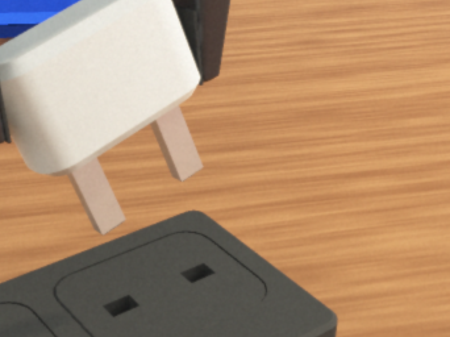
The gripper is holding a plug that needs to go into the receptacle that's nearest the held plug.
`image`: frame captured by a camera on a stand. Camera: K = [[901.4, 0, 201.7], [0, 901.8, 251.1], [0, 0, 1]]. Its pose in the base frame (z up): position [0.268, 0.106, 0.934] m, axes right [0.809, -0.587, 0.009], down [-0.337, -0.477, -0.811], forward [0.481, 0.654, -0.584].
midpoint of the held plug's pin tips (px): x=150, y=199
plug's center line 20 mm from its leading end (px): x=116, y=123
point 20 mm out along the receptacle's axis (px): x=158, y=219
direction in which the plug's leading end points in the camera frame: [0.33, 0.78, 0.54]
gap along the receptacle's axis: 25.3 mm
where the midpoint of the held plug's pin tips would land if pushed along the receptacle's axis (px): x=153, y=288
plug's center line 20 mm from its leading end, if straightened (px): x=148, y=119
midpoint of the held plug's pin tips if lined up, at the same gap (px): x=158, y=199
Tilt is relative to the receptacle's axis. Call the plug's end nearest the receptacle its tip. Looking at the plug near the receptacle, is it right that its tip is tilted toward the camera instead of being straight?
Yes
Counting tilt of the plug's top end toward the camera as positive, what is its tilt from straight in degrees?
-2°
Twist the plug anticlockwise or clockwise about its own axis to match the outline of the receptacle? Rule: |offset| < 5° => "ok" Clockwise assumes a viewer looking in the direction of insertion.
ok
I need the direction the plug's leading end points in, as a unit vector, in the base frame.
[0.26, -0.21, -0.94]
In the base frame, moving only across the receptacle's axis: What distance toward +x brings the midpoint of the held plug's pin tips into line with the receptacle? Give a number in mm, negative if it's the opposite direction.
1.4
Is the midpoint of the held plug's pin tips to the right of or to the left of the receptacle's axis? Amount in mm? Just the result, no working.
left, 1.8 mm
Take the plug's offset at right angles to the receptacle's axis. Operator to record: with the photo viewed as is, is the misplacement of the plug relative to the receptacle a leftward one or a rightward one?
Leftward
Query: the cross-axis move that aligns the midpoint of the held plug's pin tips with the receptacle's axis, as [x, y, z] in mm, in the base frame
[1.4, -1.0, 0.0]
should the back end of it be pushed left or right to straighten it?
right
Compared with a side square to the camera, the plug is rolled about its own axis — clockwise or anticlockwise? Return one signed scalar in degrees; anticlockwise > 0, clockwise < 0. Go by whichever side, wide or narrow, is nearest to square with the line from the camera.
21
